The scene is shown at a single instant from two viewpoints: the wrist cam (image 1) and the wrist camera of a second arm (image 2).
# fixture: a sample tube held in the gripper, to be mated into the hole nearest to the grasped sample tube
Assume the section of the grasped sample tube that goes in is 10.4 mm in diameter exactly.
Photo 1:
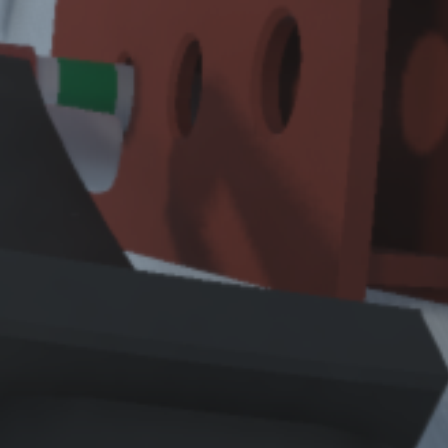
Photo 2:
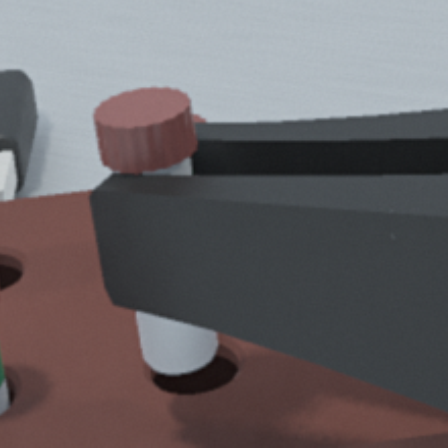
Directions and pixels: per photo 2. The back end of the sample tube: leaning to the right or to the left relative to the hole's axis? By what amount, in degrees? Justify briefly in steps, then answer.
Leading end at [181, 354]
30 mm back along its center line: [149, 157]
If it were straight, that would be at [157, 164]
The difference has a component of 6.7 px to the left
At about 7.62 px/mm, that's 6.7 / 7.62 = 0.9 mm
Its back end leans asin(0.9 / 30) = 2° that way, so its leading end points to the right
Answer: 2° left
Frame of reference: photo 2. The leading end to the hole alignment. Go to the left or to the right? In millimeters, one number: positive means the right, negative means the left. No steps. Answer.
1.6
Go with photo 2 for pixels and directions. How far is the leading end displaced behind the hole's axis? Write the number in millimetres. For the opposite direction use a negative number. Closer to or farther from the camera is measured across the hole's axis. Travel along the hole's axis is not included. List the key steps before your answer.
Photo 2: leading end at [181, 354], hole at [194, 363]
Photo 1: leading end at [112, 154], hole at [184, 88]
Let g be the gap along the axis, d the offset away from photo 2's camera, and s the offset to the right in photo 2
s ≈ -1.6 mm
In photo 2 it looks 1.4 mm out along the axis: 0.81 g + 0.58 d = 1.4
In photo 1 it looks 9.7 mm across the axis (down is positive): -1.0 d - 0.1 s = 9.7
Solving: g = 8.6 mm, d = -9.5 mm
Answer: -9.5
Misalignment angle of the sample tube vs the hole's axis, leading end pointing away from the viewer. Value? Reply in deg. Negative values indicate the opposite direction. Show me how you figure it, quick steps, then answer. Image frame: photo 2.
If it were straight, the sample tube would be seen about 55° from end-on
It's seen about 59° from end-on
Its back end leans 59 - 55 = 4° away from the viewer, so its leading end points toward the viewer
Answer: -4
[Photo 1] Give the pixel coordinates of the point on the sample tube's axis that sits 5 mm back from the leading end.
[75, 148]
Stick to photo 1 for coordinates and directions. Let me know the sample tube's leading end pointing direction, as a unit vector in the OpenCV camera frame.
[0.98, 0.17, 0.14]
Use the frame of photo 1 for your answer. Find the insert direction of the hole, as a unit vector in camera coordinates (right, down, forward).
[0.98, 0.10, 0.18]
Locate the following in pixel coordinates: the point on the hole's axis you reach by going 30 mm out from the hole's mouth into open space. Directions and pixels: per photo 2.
[172, 183]
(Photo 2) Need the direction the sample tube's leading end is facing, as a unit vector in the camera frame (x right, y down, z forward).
[0.12, 0.94, 0.31]
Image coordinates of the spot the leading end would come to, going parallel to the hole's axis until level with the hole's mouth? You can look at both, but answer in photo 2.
[187, 405]
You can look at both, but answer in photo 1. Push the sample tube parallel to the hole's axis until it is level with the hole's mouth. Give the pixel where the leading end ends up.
[174, 160]
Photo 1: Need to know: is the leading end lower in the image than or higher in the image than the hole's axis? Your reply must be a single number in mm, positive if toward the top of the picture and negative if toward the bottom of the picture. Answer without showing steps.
-9.7
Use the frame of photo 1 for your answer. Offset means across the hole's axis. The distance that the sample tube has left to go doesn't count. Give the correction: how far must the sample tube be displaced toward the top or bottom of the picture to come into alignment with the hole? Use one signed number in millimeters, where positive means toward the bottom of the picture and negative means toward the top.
-9.7 mm
